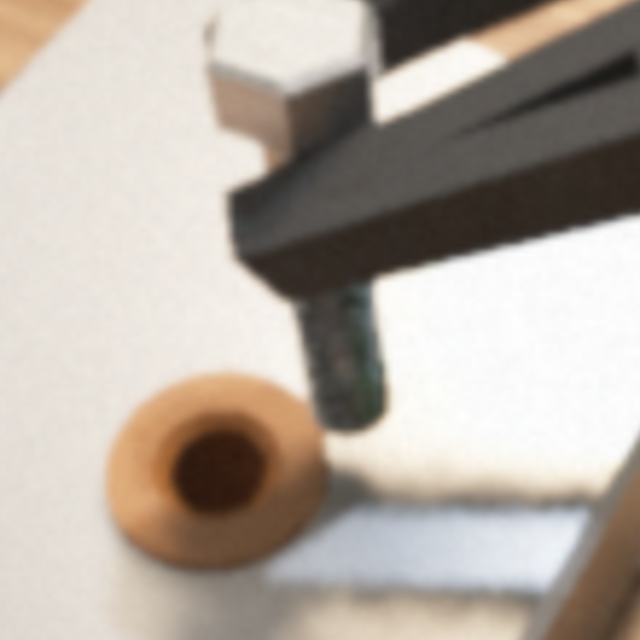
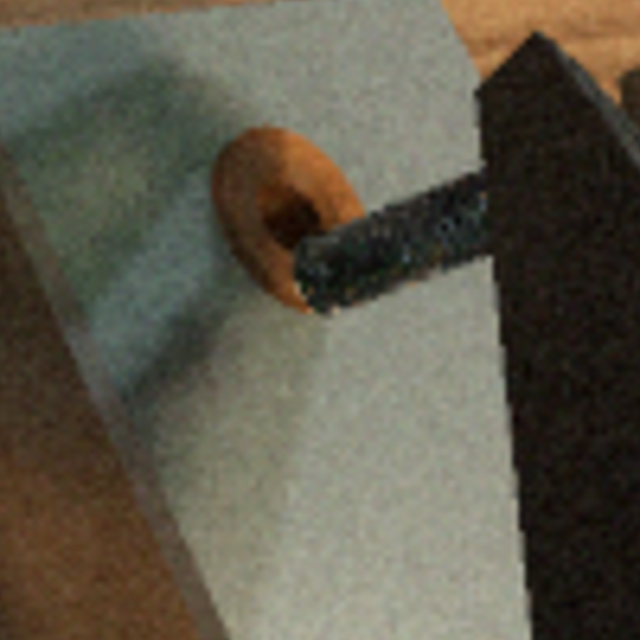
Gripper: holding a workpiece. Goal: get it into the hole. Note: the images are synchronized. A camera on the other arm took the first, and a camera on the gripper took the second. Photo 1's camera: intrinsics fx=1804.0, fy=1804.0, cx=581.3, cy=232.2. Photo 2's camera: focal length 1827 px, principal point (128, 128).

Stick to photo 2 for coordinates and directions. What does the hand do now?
Swing the workpiece's tail end 9° toward the top of the picture and 6° nearer to the camera, pivoting on its leading end. Move the workpiece 5 mm toward the top of the picture and 9 mm further from the camera. Then slide it straight in.
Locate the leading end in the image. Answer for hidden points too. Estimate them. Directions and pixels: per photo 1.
(352, 408)
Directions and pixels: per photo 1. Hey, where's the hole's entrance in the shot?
(217, 463)
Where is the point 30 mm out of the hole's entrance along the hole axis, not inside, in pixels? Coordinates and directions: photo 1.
(148, 205)
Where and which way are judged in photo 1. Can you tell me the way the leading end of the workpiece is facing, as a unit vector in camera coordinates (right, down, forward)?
[0.02, 0.73, 0.68]
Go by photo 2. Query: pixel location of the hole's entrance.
(300, 214)
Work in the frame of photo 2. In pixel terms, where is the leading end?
(314, 279)
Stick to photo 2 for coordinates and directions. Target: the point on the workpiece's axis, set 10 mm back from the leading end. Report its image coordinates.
(428, 234)
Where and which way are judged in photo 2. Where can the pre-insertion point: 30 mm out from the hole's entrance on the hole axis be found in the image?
(596, 20)
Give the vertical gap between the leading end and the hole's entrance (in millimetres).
4 mm
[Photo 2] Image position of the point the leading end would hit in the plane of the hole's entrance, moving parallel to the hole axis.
(273, 305)
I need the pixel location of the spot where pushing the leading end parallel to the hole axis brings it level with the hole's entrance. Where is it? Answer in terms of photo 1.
(356, 441)
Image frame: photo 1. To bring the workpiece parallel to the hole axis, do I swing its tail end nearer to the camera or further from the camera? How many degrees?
nearer, 10°
